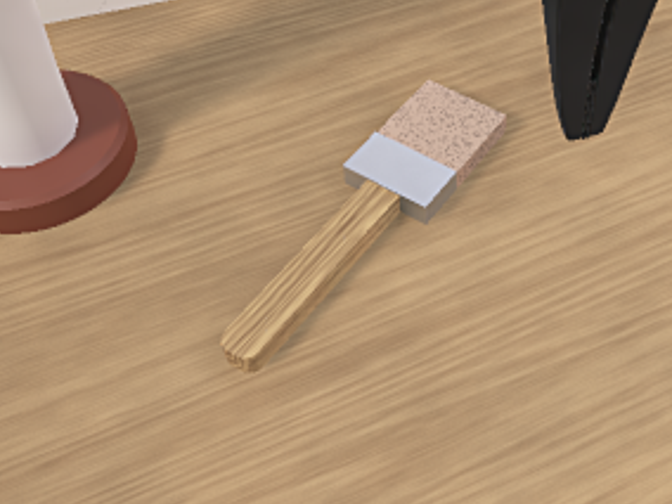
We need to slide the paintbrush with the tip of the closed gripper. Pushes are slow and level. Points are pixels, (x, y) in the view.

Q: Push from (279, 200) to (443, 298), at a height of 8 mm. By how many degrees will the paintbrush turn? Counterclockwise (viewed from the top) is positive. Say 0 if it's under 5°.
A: 45
